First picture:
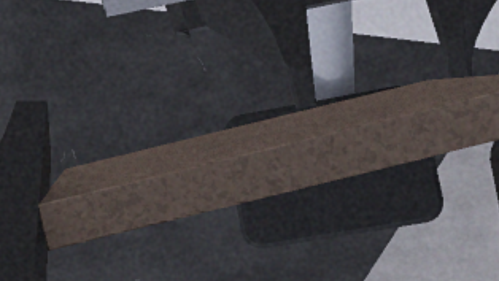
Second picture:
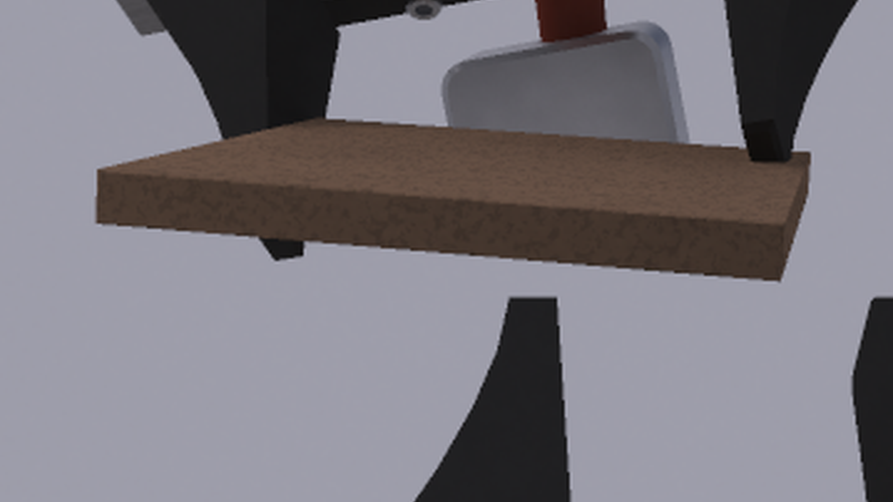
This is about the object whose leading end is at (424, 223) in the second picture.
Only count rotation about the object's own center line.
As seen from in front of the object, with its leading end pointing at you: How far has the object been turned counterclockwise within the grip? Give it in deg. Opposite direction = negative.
-14

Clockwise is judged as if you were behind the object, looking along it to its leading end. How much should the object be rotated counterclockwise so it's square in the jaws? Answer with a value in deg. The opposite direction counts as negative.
-14

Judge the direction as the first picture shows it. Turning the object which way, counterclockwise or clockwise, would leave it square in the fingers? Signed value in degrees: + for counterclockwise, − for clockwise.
-14

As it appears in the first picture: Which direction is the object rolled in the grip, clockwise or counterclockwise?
counterclockwise
